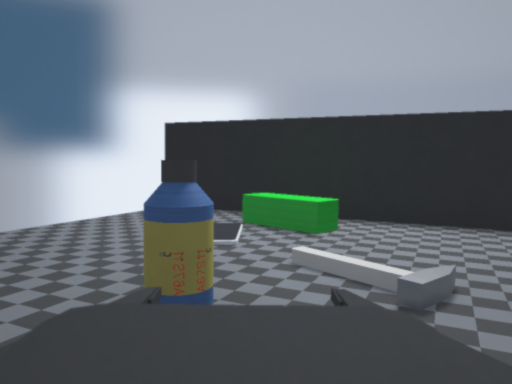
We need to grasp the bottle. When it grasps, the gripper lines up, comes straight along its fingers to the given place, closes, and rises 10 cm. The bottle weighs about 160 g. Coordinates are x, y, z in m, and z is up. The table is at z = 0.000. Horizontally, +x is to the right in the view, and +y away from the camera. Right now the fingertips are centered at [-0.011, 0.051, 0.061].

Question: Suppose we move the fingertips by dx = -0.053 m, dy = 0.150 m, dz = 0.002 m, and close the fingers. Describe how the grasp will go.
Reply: It's held firmly, and lifts cleanly.
